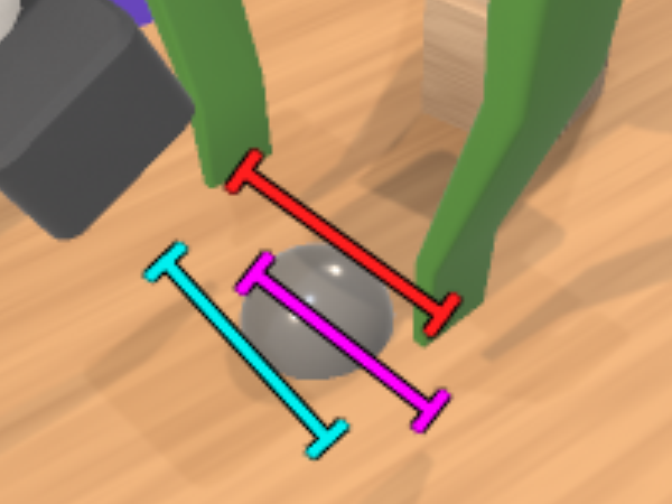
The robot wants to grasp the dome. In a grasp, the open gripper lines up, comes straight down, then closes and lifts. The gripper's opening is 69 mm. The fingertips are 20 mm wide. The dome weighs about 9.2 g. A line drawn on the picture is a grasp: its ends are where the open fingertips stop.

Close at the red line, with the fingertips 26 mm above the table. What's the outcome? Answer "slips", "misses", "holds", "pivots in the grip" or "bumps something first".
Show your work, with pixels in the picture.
Open fingertips: (243, 171) and (442, 314)
Way in: clear.
Between the pads: nothing. They close 6 mm short of it.
Answer: misses
